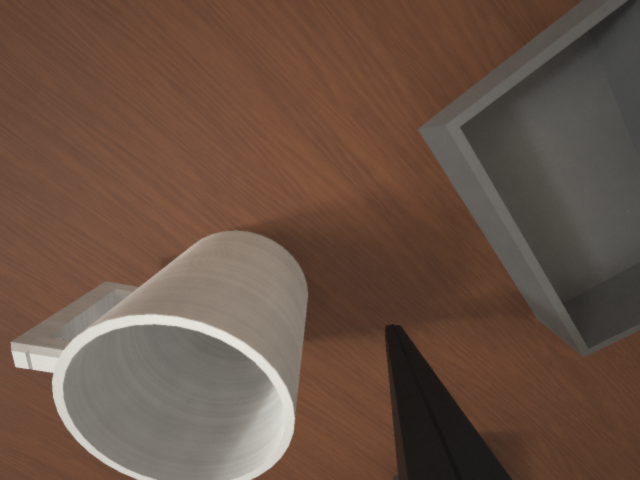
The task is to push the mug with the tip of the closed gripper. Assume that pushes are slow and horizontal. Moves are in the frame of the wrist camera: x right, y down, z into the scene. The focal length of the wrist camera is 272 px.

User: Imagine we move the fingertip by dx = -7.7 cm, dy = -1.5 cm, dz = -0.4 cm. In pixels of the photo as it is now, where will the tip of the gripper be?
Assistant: (266, 306)

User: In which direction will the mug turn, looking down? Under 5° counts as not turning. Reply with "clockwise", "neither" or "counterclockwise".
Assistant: neither
